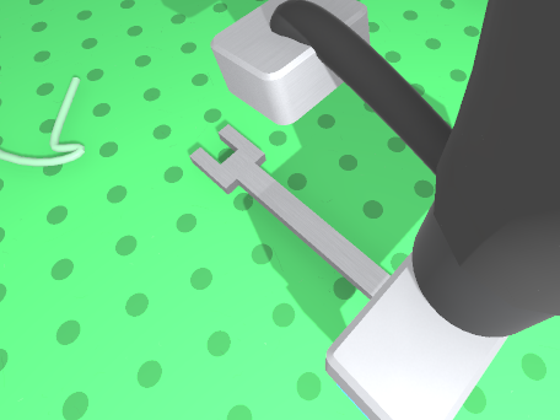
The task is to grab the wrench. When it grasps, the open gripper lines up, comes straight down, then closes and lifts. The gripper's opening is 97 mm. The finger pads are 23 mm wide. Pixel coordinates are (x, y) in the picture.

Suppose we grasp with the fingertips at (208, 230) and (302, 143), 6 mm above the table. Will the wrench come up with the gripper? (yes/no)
yes
